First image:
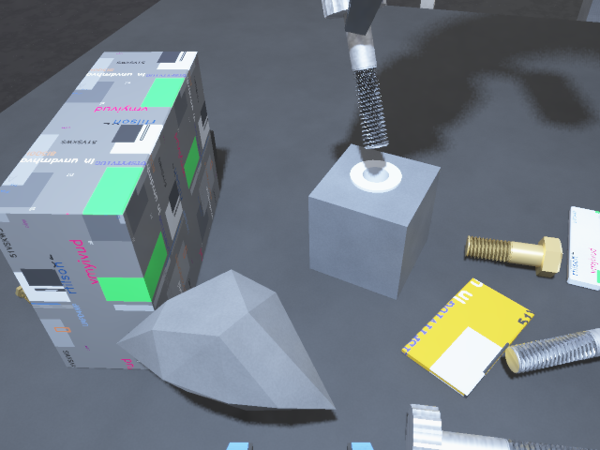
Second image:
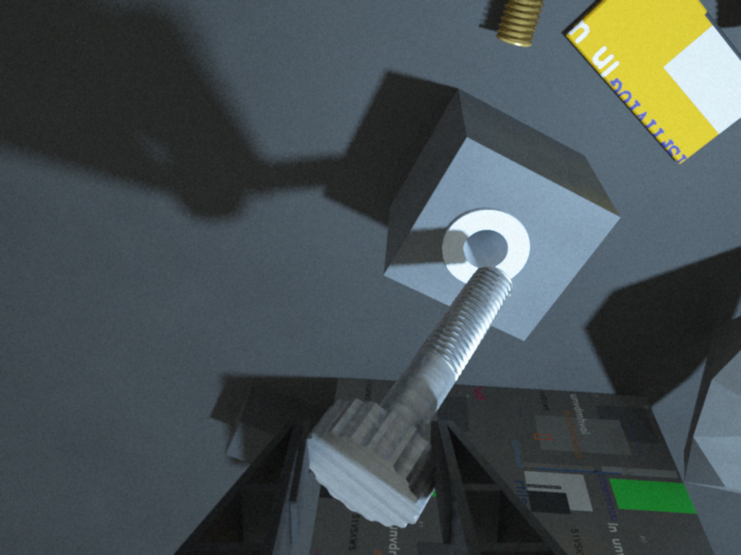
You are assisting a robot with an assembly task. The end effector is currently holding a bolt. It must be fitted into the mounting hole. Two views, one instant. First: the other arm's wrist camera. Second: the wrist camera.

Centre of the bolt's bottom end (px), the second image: (493, 281)
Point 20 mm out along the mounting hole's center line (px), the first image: (378, 141)
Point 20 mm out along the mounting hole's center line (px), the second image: (491, 283)
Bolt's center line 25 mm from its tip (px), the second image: (455, 338)
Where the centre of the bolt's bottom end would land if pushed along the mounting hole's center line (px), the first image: (374, 175)
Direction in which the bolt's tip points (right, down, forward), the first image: [0.19, 0.95, 0.24]
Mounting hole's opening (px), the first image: (375, 174)
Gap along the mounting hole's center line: 17.4 mm
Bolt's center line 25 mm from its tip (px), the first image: (368, 94)

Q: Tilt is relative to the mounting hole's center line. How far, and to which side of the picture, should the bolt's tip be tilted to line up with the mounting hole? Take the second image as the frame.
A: 29° to the left

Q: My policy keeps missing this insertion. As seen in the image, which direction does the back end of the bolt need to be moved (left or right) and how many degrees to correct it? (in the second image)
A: Right, 29 degrees
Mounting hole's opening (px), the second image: (485, 249)
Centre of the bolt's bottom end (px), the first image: (376, 146)
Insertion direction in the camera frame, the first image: [0.03, 0.75, 0.66]
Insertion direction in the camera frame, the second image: [0.06, -0.51, 0.86]

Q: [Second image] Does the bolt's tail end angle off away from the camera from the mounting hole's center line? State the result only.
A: Yes

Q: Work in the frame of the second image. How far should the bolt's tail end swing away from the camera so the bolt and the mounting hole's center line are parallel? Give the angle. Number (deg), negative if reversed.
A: -4
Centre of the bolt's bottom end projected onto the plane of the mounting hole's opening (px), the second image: (488, 252)

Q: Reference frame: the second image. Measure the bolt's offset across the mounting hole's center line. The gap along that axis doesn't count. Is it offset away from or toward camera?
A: Away

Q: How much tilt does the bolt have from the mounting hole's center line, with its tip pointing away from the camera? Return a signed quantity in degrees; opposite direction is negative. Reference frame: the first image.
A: -26

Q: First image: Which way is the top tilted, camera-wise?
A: Away from the camera.
